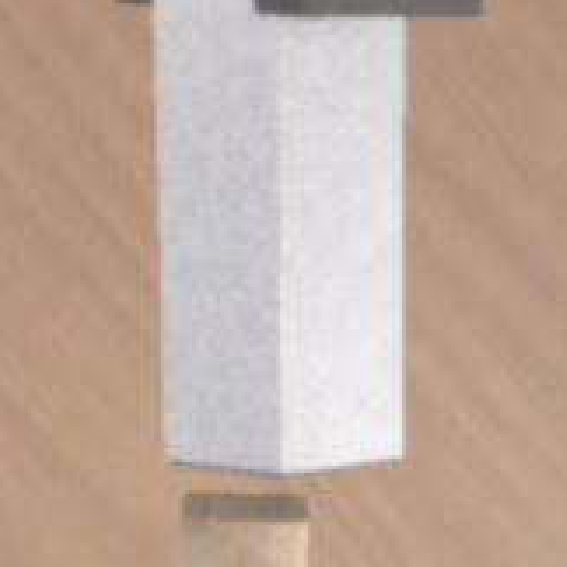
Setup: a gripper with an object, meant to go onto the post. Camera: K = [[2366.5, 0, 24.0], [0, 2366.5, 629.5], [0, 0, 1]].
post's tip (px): (244, 506)
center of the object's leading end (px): (284, 448)
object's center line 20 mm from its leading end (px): (280, 54)
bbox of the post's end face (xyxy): [180, 491, 308, 523]
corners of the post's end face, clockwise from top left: (184, 491), (306, 494), (308, 523), (180, 519)
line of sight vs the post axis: 77°
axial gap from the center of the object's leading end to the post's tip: 2 mm
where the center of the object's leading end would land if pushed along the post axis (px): (282, 494)
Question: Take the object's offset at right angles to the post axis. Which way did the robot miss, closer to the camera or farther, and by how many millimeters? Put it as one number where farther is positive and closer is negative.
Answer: +3 mm
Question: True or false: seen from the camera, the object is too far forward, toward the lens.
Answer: False
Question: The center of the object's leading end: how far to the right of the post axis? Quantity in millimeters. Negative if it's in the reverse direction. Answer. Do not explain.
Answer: 2
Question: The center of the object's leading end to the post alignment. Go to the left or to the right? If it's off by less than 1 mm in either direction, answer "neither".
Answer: left
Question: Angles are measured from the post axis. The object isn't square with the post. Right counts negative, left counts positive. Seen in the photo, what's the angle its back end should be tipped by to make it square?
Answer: -3°
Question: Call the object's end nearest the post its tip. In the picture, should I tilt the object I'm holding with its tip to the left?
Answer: Yes
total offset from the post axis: 4 mm
